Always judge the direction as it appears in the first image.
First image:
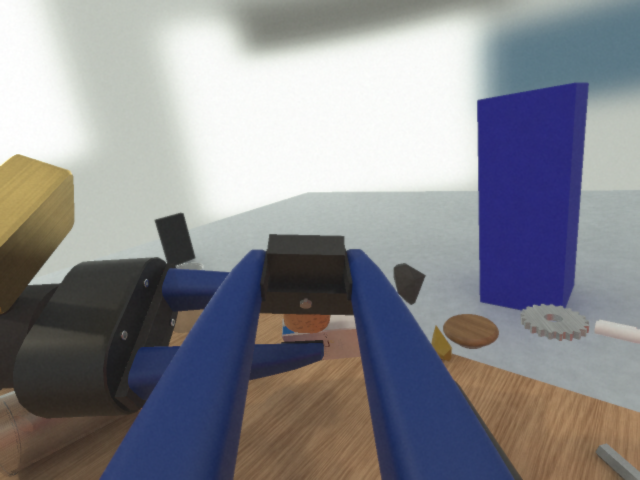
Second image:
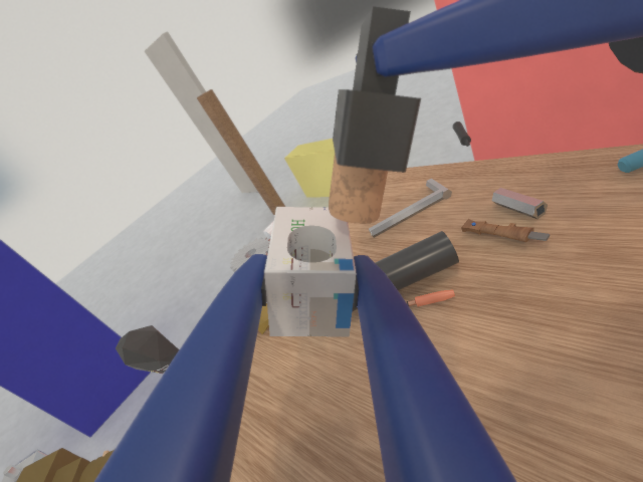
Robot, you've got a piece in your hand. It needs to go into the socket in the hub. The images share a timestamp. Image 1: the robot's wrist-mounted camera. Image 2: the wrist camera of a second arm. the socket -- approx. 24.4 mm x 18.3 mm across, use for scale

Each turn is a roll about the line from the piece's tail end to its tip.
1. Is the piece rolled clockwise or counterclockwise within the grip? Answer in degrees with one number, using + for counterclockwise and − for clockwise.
-2.1
